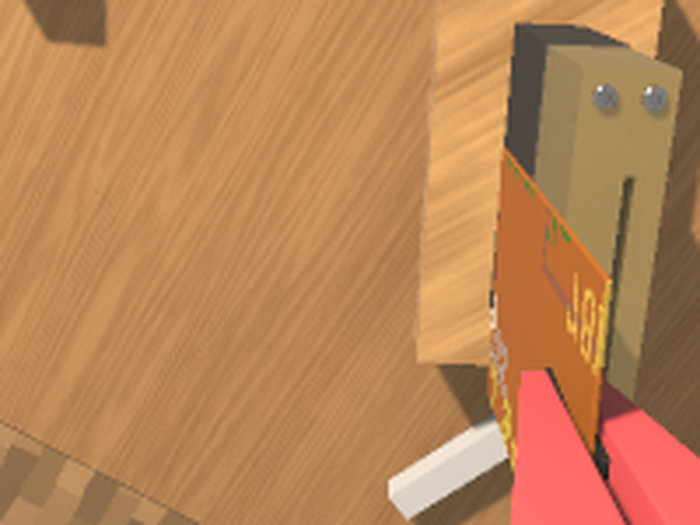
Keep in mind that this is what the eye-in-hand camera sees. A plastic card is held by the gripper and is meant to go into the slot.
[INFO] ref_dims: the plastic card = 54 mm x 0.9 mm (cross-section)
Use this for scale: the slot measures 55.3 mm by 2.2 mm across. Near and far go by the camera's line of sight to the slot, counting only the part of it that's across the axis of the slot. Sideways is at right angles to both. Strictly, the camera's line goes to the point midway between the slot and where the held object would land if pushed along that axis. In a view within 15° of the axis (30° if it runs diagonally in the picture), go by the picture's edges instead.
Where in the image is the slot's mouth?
[612, 304]
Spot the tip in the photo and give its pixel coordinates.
[496, 276]
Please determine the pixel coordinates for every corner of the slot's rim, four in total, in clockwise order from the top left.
[624, 178], [635, 178], [601, 419], [591, 418]
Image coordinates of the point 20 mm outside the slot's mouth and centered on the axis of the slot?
[633, 338]
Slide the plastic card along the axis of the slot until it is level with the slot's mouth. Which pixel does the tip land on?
[495, 273]
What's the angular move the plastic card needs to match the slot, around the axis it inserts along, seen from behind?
2 degrees clockwise
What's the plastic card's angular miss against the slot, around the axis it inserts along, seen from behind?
2 degrees counterclockwise
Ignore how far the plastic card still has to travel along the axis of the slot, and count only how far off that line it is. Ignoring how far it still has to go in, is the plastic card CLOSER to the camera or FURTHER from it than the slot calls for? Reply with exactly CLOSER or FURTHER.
CLOSER
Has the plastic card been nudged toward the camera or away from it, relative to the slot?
Toward it
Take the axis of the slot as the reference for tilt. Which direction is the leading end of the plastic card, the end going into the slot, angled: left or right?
left
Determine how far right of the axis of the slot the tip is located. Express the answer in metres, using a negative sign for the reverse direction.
-0.0192
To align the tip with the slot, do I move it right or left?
right
